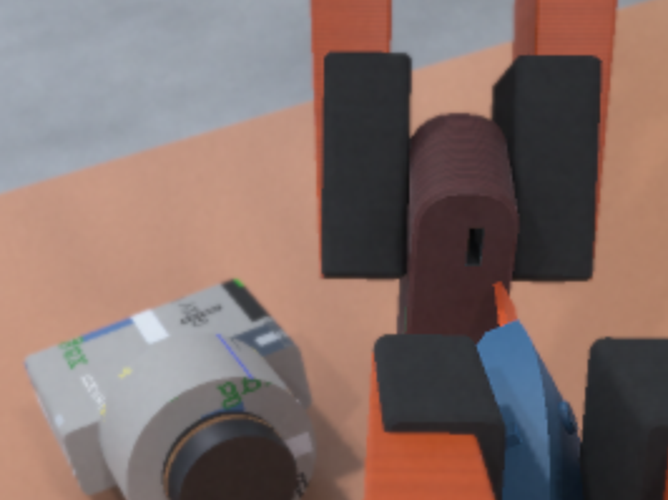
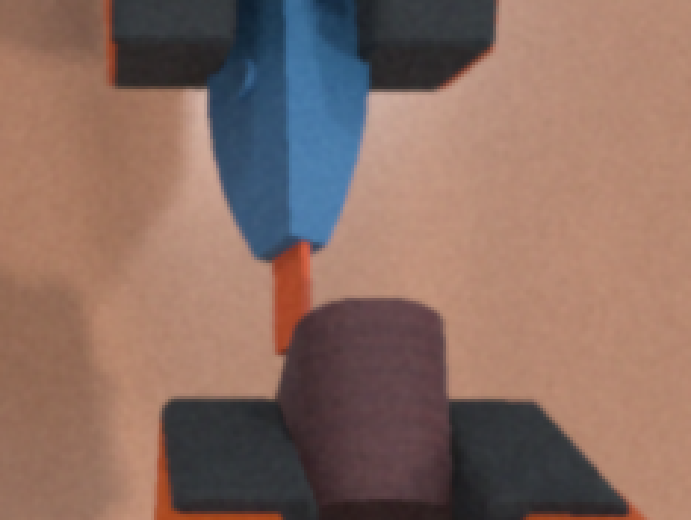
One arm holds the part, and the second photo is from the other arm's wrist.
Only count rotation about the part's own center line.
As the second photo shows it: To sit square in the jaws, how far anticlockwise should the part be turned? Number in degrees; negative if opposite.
29.2

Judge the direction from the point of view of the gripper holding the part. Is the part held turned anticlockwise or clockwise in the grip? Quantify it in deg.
Anticlockwise, 29.2°
